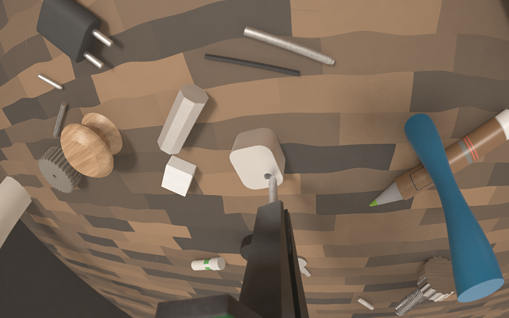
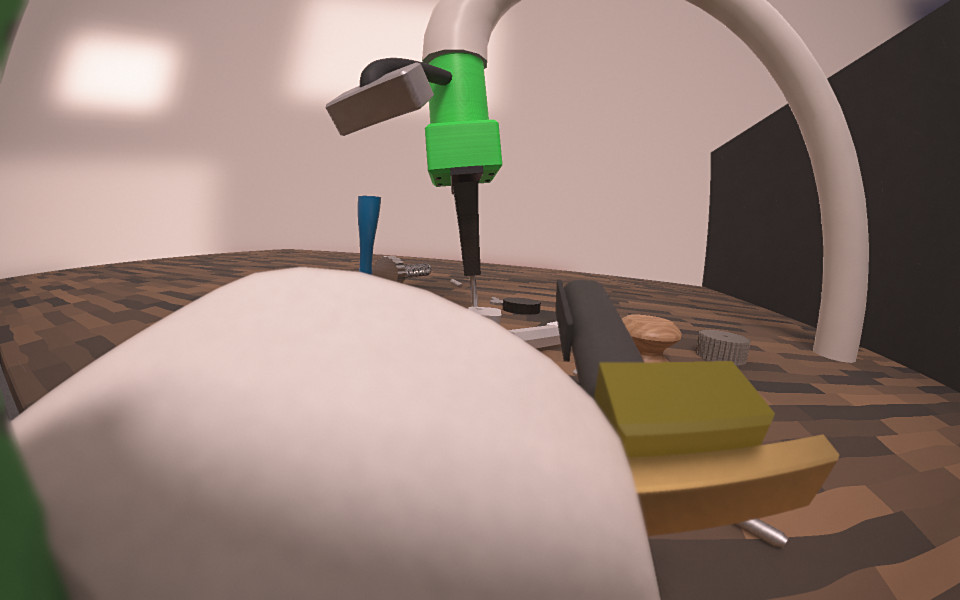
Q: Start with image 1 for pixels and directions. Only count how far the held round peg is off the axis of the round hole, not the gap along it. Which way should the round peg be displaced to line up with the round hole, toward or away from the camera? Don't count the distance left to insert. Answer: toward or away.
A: away
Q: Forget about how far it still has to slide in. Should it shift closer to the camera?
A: No
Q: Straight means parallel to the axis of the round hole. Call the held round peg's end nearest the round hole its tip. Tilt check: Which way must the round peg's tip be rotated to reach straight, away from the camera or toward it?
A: The tip must be rotated 4° toward the camera.
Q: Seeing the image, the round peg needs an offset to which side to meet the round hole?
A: The left
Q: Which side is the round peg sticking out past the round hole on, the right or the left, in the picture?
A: right
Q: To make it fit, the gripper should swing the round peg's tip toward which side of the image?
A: Right
